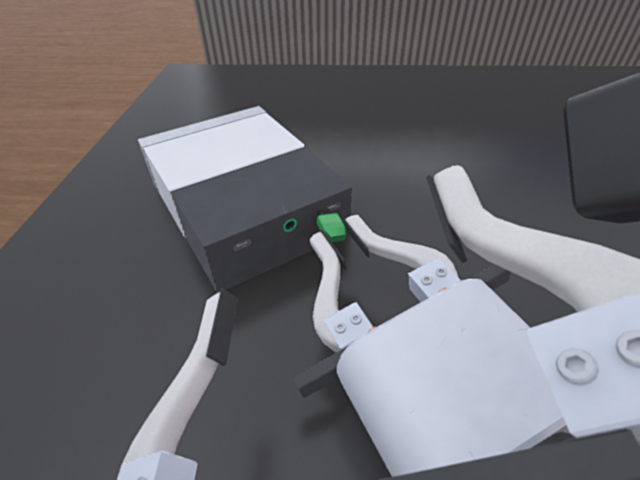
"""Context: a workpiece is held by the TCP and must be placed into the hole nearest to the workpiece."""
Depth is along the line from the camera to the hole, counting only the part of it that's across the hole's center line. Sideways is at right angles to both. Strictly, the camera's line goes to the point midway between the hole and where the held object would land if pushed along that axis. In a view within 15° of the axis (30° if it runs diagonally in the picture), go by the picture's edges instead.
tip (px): (323, 211)
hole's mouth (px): (333, 207)
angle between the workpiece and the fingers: 6°
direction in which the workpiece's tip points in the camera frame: [-0.32, -0.64, 0.70]
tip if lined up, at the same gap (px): (334, 208)
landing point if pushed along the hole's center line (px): (322, 210)
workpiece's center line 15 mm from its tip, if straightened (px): (336, 224)

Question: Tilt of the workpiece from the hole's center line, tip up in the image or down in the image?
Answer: up

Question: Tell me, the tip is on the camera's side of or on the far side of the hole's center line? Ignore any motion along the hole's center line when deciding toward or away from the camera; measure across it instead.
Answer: camera's side

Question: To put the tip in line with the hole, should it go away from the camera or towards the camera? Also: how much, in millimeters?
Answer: away, 6 mm

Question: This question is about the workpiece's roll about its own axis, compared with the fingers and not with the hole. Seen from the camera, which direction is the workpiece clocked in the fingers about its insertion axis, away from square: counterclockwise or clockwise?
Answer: clockwise

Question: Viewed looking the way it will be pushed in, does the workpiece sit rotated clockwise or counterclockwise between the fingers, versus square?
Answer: clockwise

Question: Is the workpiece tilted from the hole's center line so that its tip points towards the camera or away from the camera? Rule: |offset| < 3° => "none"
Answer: away

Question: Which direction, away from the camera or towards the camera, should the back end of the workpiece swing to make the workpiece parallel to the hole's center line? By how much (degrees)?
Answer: away, 8°

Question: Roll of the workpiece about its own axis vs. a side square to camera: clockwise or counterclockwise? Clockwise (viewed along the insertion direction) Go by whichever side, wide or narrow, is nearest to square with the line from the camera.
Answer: clockwise
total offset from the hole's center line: 8 mm
